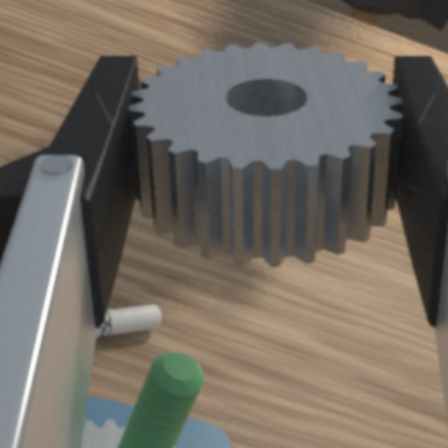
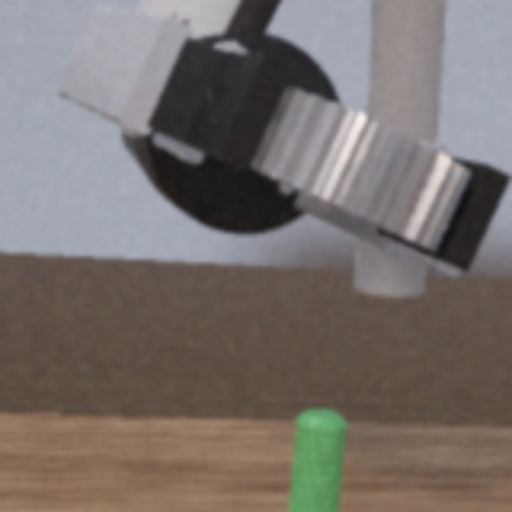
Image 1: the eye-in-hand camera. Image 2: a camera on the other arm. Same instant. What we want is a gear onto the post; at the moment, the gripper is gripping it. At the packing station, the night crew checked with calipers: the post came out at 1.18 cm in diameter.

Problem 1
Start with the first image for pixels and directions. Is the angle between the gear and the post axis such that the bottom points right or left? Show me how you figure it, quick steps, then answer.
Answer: Bottom at (266, 185)
10 mm back along its center line: (266, 139)
If it were straight, that would be at (285, 142)
The difference has a component of 18.3 px left
At about 5.41 px/mm, that's 18.3 / 5.41 = 3.4 mm
Its top leans asin(3.4 / 10) = 20° that way, so its bottom points right
Final answer: right

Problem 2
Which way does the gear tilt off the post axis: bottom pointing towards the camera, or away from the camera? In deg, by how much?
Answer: 5° away
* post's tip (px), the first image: (180, 366)
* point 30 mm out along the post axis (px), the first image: (227, 258)
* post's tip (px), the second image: (322, 413)
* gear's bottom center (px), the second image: (336, 206)
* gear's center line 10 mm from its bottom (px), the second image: (354, 165)
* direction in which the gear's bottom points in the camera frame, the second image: [-0.41, 0.91, 0.05]
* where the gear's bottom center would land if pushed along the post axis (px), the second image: (317, 414)
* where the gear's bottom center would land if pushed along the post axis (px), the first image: (186, 366)
